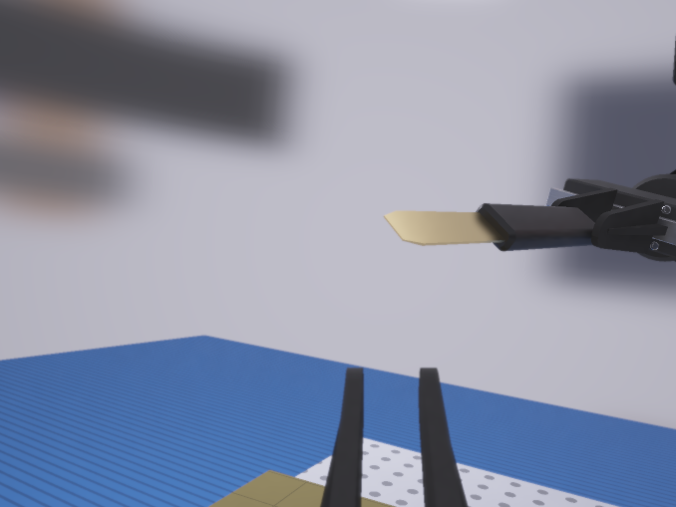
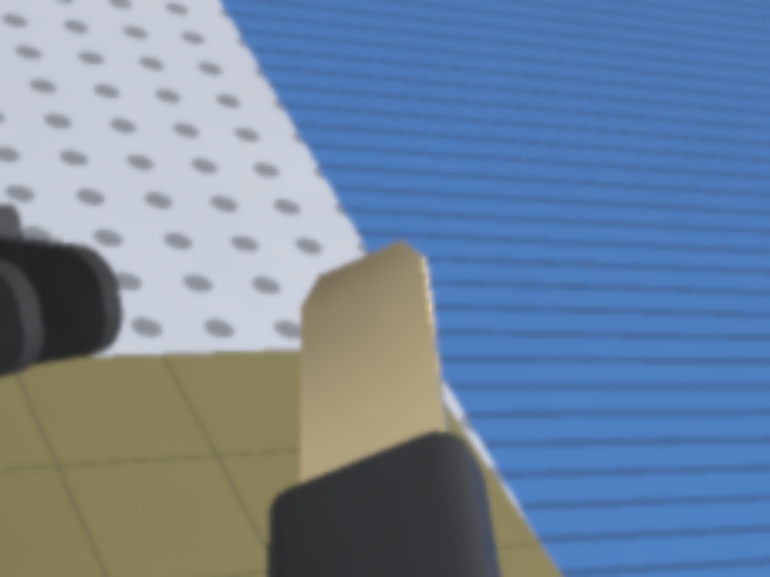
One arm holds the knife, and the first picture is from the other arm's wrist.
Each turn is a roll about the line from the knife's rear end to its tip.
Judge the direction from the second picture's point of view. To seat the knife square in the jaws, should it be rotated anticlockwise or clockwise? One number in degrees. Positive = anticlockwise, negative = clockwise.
-24

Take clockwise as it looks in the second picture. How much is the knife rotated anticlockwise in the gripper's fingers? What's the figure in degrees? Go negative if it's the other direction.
24

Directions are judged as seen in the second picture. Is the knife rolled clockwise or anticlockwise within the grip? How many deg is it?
Anticlockwise, 24°

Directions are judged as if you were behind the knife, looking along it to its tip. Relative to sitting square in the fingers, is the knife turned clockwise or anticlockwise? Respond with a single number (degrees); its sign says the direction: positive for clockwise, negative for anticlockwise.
-24
